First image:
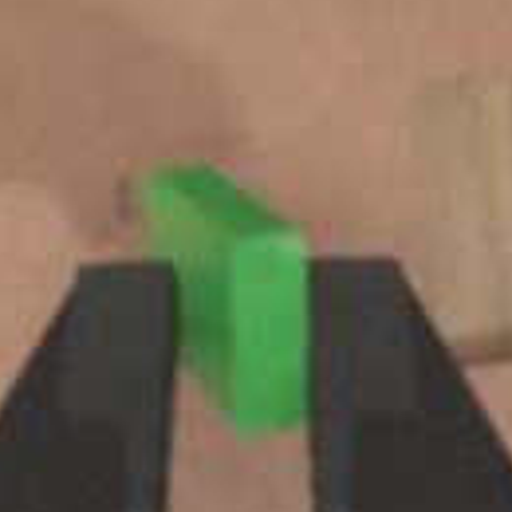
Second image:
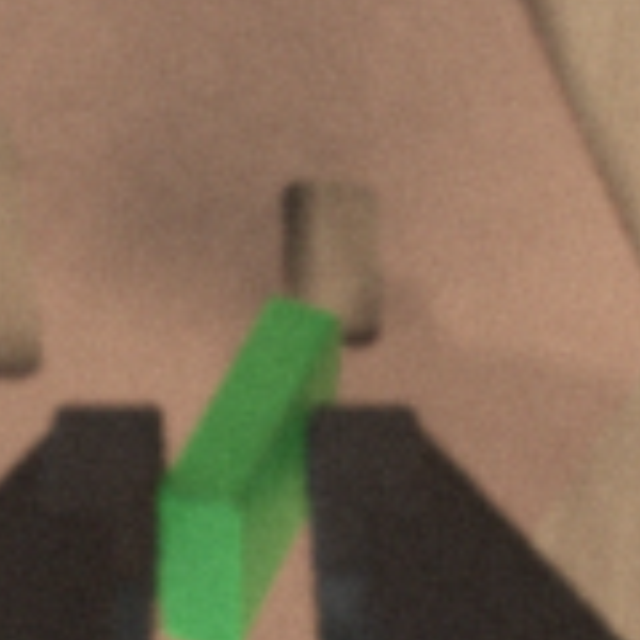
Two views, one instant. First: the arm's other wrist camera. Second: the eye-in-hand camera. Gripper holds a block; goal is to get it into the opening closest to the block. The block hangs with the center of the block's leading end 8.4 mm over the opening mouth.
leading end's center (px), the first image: (181, 249)
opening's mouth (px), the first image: (162, 256)
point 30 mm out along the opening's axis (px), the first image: (190, 403)
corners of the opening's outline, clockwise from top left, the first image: (114, 172), (196, 163), (210, 338), (129, 347)
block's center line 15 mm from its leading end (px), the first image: (246, 311)
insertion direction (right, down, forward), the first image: [-0.11, -0.08, 0.99]
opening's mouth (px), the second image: (331, 266)
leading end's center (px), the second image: (304, 375)
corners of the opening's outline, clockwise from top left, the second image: (279, 179), (379, 183), (380, 349), (286, 344)
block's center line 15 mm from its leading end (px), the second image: (226, 522)
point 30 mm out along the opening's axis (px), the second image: (288, 578)
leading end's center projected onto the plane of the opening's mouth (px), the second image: (315, 299)
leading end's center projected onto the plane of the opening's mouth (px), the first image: (174, 218)
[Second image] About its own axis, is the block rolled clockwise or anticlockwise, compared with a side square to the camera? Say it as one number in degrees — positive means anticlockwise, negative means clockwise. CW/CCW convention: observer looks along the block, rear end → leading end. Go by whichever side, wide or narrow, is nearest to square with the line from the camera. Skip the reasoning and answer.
19
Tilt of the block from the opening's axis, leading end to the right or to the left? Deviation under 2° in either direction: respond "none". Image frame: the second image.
right
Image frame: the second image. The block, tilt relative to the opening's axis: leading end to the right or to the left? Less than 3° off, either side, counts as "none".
right
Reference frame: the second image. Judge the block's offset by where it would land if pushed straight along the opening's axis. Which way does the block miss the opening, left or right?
left
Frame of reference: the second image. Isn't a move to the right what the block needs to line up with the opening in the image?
Yes
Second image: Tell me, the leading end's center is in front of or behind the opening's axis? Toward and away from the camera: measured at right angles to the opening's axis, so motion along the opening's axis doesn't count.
behind
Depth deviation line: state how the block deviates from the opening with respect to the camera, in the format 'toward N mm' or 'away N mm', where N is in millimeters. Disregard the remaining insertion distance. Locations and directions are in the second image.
away 3.5 mm
